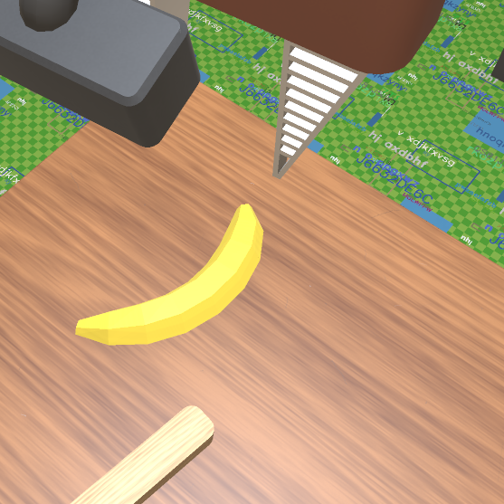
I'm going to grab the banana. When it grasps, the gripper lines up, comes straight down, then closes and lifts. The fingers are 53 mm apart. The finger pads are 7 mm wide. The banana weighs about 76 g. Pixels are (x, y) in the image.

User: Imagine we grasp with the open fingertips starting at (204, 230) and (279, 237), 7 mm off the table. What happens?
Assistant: It's held firmly, and lifts cleanly.
